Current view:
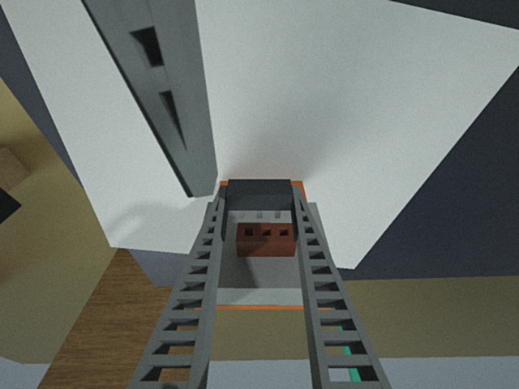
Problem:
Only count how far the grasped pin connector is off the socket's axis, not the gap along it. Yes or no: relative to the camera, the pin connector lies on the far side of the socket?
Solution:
Yes
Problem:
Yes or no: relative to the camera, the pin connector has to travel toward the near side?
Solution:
Yes
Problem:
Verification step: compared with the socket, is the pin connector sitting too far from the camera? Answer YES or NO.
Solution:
YES
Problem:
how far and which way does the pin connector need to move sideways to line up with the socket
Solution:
5 mm right
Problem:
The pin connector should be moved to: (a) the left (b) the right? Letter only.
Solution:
b
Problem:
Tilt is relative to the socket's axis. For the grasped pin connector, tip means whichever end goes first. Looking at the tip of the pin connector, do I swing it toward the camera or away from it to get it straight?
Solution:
Toward
